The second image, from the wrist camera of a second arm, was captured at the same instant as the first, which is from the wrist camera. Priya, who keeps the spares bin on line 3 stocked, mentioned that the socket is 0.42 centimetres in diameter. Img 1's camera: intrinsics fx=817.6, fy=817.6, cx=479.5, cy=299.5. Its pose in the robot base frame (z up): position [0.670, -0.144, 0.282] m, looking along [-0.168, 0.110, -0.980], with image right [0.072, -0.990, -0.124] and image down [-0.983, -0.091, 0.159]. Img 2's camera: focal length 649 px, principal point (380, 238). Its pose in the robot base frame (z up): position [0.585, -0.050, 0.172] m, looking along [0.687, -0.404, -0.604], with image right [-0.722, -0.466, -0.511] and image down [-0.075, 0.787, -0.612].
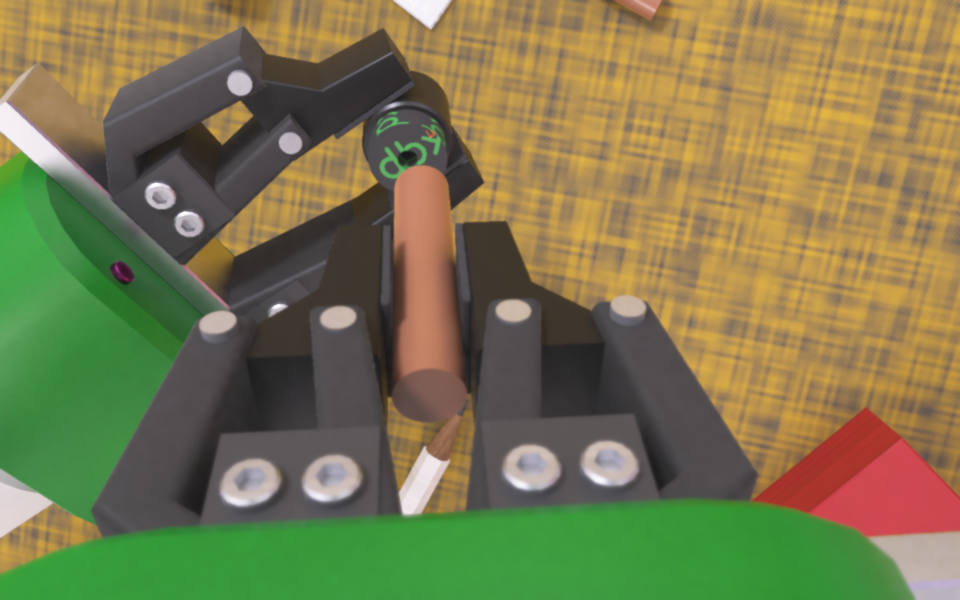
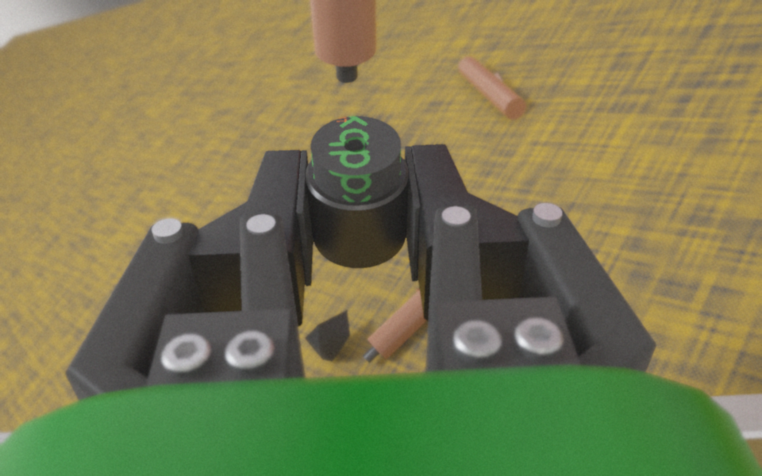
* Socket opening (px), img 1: (407, 159)
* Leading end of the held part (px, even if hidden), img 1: (421, 175)
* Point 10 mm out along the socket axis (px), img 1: (408, 184)
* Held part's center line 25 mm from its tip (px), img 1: (423, 248)
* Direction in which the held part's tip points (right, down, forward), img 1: [-0.08, -0.61, 0.79]
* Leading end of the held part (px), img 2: (347, 77)
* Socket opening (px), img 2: (355, 144)
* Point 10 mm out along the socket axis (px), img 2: (353, 97)
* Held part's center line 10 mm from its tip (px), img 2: (344, 23)
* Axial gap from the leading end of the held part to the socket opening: 0.0116 m
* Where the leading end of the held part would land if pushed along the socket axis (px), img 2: (349, 131)
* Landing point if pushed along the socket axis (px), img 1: (420, 147)
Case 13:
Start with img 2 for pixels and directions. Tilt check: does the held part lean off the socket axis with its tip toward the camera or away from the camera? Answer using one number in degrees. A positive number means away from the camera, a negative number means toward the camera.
0
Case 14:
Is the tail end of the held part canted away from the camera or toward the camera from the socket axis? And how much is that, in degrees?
0 degrees
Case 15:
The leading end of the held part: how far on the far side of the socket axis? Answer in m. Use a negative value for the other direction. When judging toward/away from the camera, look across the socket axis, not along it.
0.0037
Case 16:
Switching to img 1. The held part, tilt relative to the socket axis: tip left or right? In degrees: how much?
0 degrees
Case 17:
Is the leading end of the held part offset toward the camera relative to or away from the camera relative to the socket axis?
Toward
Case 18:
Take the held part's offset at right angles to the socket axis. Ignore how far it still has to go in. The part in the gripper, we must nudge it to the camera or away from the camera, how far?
Away from the camera, 2.8 mm.
